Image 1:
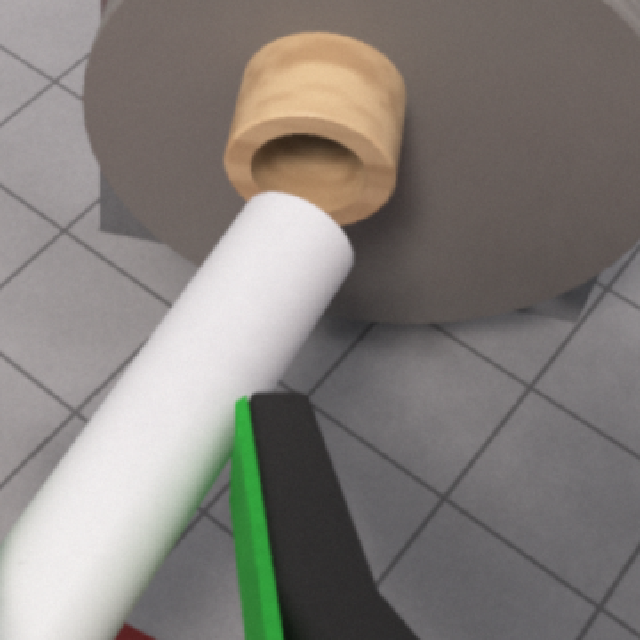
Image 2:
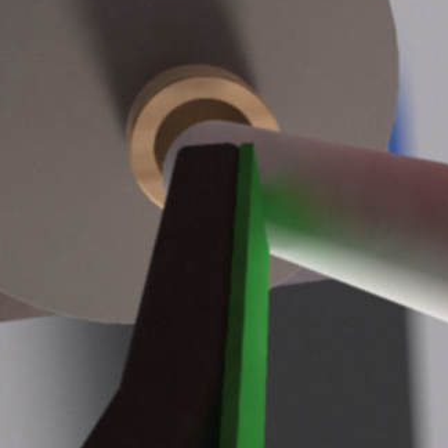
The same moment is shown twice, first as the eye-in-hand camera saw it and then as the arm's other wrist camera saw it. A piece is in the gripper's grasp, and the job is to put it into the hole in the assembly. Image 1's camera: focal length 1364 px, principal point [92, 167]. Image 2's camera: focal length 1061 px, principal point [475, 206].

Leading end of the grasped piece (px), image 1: [297, 237]
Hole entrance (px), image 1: [308, 173]
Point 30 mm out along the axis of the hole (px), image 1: [266, 400]
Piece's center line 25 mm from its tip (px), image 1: [177, 413]
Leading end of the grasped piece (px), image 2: [214, 173]
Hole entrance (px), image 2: [206, 148]
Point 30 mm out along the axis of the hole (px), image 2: [232, 198]
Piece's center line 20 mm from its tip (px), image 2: [294, 196]
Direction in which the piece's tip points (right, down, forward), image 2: [-0.61, -0.14, 0.78]
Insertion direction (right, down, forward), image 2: [-0.32, -0.22, 0.92]
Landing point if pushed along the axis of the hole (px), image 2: [206, 158]
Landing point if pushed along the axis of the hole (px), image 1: [310, 166]
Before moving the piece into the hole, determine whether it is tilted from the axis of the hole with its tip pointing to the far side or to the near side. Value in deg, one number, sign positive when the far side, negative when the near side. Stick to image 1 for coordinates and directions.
-2
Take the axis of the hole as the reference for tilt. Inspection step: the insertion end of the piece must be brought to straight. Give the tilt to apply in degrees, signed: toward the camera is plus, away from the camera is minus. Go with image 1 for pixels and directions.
-2°
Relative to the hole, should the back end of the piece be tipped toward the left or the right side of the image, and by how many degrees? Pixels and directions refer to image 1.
Toward the right side, 19 degrees
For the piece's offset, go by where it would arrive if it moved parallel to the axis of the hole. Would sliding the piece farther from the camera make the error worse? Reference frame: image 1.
No
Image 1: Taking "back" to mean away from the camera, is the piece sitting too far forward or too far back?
too far forward
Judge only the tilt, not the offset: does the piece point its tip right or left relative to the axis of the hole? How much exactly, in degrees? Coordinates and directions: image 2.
Left, 19°
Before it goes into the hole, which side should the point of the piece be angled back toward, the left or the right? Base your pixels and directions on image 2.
It should be angled back toward the right.
